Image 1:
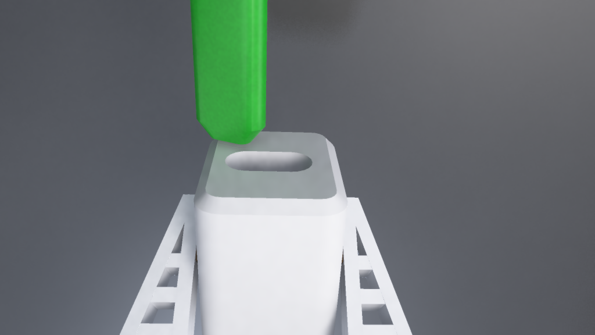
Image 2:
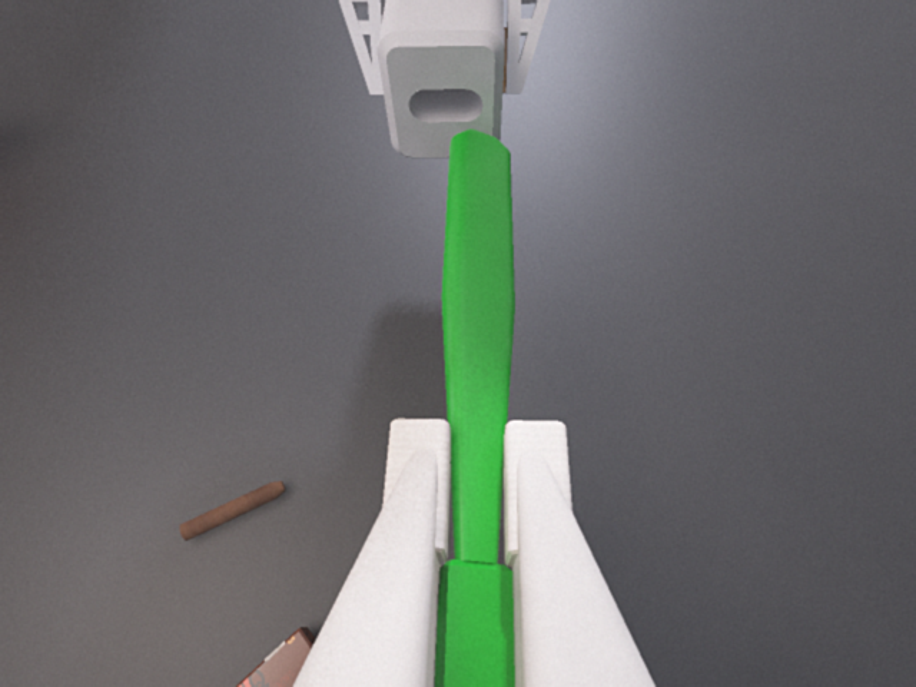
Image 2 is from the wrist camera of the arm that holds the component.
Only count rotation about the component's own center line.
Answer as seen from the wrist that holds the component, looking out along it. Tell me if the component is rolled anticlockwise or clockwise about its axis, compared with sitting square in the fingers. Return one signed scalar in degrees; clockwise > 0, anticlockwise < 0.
+24
